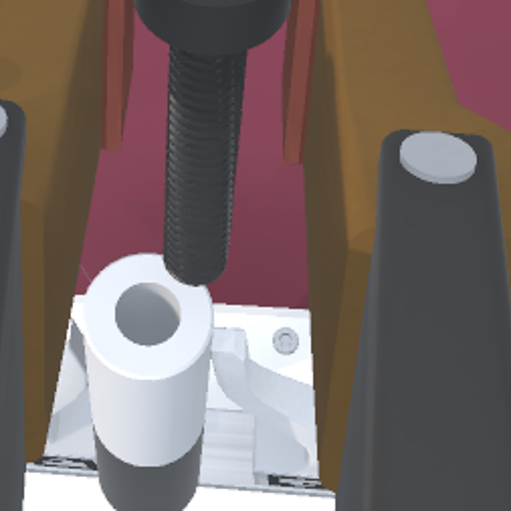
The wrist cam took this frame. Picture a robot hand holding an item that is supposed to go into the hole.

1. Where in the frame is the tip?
(195, 259)
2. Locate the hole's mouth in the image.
(147, 313)
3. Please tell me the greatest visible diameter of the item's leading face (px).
63 px
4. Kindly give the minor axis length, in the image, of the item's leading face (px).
55 px
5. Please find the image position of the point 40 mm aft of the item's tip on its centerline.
(208, 48)
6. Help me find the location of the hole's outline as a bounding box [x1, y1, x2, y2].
[114, 282, 181, 345]
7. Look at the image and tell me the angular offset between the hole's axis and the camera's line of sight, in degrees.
22.4 degrees
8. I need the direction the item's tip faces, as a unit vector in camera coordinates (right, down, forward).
[0.02, 0.69, 0.72]
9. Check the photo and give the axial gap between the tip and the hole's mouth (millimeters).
6 mm
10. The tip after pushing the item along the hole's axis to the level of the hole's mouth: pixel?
(193, 278)
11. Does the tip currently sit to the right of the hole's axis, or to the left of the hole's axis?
right
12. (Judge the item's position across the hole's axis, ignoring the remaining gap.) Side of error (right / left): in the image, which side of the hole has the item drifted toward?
Right
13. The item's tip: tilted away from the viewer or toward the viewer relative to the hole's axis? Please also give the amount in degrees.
toward, 6.5 degrees
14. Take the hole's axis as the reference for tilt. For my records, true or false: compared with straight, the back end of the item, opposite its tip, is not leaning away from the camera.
False
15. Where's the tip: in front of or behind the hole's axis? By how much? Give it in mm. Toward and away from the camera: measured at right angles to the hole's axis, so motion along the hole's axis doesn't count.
behind, 5 mm
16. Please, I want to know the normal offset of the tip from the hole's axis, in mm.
7 mm
